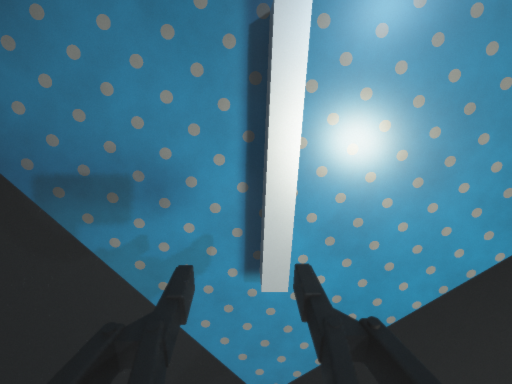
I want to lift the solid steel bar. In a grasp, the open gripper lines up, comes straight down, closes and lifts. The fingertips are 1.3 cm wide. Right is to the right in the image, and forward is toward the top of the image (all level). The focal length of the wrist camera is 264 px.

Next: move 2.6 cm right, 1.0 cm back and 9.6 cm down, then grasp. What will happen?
It swings in the fingers, since they grip too far from its center of mass.
